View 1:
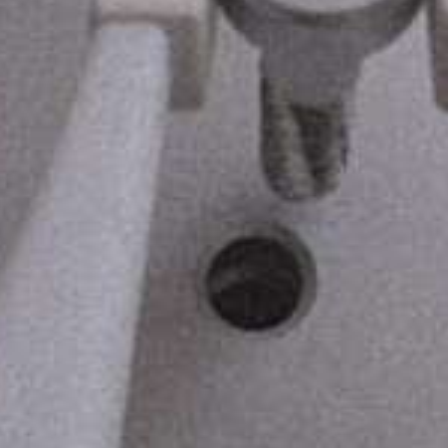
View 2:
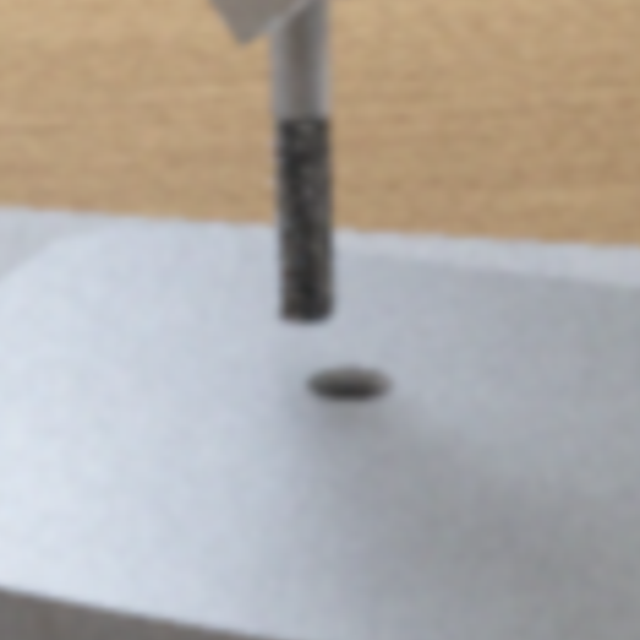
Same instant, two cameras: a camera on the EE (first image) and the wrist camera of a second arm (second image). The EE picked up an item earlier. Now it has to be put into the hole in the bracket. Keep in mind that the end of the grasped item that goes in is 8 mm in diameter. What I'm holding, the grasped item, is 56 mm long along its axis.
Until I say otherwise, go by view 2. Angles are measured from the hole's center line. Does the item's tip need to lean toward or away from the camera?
It needs to lean toward the camera.
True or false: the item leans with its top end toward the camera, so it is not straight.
True
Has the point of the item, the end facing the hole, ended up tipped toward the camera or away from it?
Away from it
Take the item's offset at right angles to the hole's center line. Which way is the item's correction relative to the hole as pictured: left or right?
Right
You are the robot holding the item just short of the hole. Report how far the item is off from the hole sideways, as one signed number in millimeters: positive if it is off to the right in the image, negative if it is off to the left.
-5.7 mm
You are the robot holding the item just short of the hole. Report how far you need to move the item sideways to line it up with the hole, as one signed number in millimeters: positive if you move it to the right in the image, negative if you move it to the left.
+5.7 mm
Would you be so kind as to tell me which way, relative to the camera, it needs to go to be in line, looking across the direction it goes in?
Toward the camera
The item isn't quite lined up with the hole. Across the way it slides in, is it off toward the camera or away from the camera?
away
